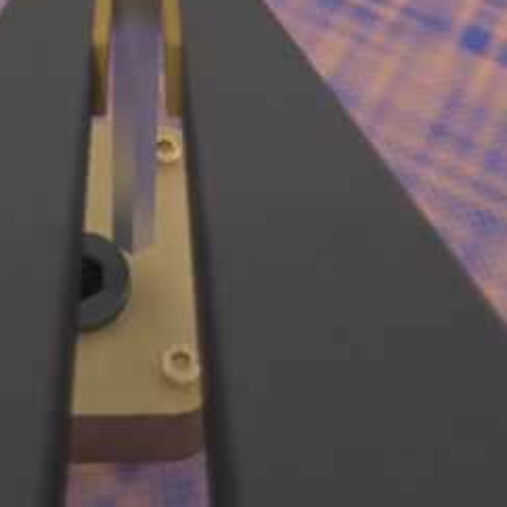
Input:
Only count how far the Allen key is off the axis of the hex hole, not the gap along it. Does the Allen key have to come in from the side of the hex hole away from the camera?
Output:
Yes

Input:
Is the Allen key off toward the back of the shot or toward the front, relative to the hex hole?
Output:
Toward the back

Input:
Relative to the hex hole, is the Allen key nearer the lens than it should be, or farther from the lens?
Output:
Farther

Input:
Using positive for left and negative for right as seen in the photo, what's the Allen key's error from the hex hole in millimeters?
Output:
-7.3 mm

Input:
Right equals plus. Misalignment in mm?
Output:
7.3 mm

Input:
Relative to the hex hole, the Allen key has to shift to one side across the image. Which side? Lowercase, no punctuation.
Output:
left
